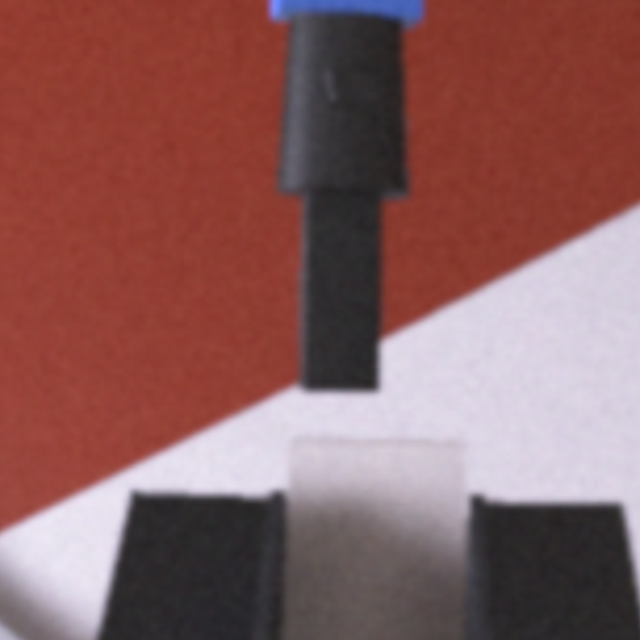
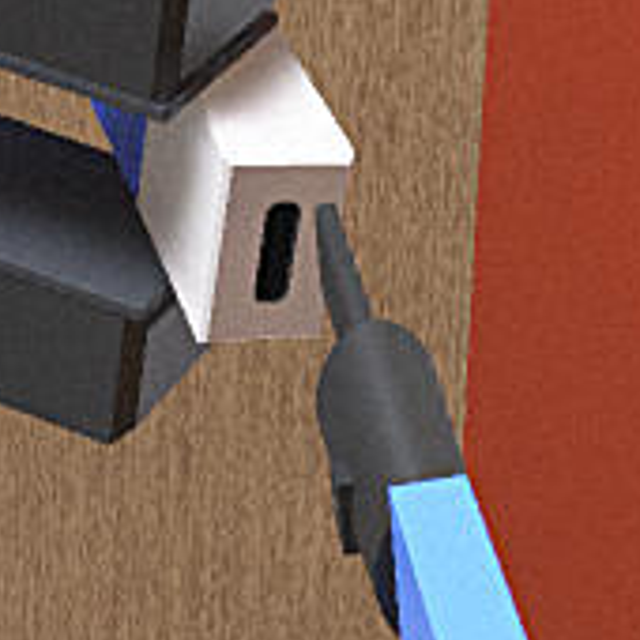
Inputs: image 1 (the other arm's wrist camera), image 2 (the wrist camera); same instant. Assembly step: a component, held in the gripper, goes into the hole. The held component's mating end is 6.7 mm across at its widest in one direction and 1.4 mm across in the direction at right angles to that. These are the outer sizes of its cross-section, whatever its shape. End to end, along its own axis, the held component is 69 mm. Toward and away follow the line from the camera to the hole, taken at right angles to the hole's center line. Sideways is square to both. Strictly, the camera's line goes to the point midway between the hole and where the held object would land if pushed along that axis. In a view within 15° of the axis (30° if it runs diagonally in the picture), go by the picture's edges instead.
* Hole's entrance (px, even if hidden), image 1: [378, 446]
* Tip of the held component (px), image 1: [339, 392]
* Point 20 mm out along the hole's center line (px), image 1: [384, 203]
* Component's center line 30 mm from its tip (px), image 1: [345, 27]
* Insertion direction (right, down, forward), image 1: [-0.02, 0.93, -0.37]
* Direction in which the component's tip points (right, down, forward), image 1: [-0.01, 0.97, -0.25]
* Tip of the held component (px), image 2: [328, 247]
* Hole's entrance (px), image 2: [277, 253]
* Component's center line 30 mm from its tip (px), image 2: [430, 567]
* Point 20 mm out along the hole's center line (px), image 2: [378, 446]
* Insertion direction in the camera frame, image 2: [-0.28, -0.54, 0.79]
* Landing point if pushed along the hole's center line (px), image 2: [306, 208]
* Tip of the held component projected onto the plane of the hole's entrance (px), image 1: [337, 448]

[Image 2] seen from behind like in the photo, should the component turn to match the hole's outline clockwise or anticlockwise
clockwise

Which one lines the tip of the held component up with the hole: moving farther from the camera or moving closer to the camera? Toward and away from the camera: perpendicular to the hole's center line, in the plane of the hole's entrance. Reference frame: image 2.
Farther

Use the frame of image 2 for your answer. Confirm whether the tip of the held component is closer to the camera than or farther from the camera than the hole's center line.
Closer

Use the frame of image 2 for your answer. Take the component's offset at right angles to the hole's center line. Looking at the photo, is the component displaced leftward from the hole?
No

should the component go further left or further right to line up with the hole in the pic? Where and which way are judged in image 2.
further left

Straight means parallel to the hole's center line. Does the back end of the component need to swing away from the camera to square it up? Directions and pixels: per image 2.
Yes

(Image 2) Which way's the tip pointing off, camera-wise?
Away from the camera.

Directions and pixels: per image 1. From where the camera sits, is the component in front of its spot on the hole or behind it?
behind
